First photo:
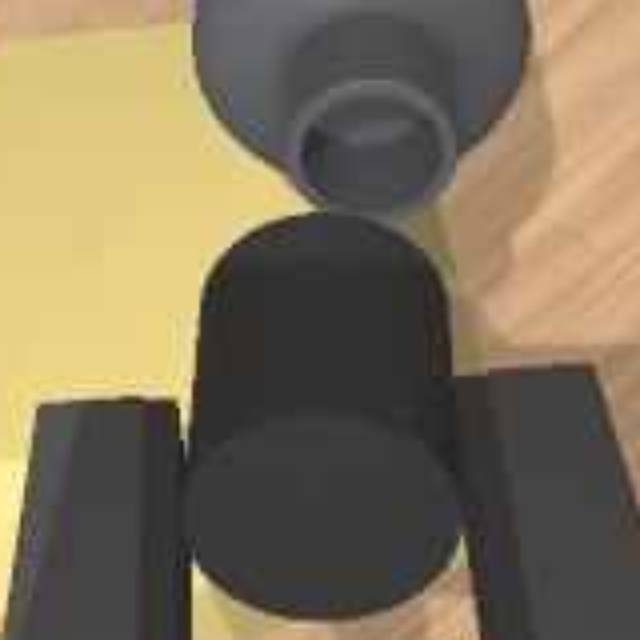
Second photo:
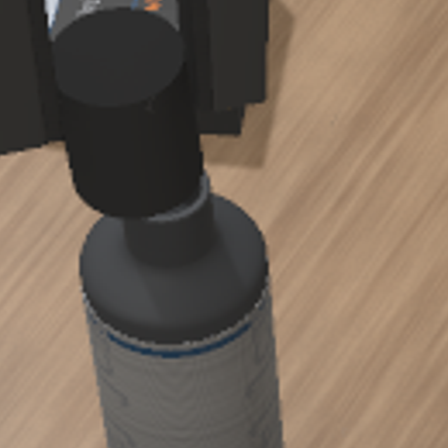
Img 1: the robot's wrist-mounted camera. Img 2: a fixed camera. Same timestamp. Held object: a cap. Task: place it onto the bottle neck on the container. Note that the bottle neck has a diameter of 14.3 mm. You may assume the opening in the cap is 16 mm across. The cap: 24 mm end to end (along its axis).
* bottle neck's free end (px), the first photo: [371, 155]
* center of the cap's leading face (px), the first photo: [324, 312]
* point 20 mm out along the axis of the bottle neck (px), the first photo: [385, 307]
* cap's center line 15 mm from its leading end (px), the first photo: [322, 436]
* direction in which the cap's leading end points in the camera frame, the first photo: [0.01, -0.61, 0.80]
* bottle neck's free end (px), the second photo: [164, 187]
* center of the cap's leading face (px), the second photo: [138, 171]
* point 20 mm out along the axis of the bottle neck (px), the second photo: [153, 96]
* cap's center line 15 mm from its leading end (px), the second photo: [124, 101]
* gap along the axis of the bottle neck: 12 mm
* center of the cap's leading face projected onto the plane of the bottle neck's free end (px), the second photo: [145, 224]
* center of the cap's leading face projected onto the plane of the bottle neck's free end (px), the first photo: [319, 223]

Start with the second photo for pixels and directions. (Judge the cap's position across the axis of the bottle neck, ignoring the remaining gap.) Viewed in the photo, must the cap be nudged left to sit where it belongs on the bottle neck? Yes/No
No

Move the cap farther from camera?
Yes

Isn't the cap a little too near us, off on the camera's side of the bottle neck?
Yes

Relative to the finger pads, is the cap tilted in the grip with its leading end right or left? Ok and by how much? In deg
right, 3.6°

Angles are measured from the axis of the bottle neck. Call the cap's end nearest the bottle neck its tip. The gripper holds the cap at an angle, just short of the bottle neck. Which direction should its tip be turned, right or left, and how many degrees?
Left, 2.4 degrees

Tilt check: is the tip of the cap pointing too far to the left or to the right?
right
